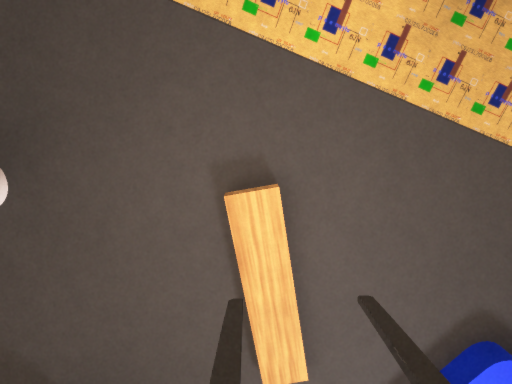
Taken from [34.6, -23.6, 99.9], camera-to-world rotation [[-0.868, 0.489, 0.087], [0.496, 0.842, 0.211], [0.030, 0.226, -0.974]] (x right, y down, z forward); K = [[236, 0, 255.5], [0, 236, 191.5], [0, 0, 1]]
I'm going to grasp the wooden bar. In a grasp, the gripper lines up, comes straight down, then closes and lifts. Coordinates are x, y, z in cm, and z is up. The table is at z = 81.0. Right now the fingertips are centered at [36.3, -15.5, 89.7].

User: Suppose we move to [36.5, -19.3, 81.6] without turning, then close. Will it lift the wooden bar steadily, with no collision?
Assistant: Yes.

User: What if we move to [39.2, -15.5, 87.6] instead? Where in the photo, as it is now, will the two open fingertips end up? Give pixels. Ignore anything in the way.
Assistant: [202, 298] and [297, 296]

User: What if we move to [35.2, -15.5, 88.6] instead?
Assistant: [261, 278] and [367, 275]

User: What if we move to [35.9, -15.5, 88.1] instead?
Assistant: [251, 277] and [351, 275]
